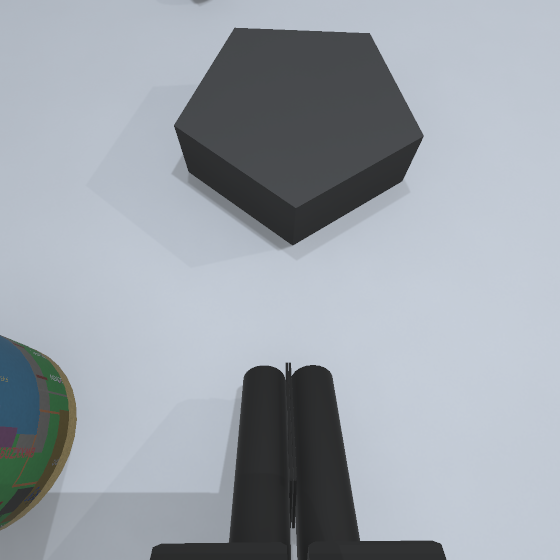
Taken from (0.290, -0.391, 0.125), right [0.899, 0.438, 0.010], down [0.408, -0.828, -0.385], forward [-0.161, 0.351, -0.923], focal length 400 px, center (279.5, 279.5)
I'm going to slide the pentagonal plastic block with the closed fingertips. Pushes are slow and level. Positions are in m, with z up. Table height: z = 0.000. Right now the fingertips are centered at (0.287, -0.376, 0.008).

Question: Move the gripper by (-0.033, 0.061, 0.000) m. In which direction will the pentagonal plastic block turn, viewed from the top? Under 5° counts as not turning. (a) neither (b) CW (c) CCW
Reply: a
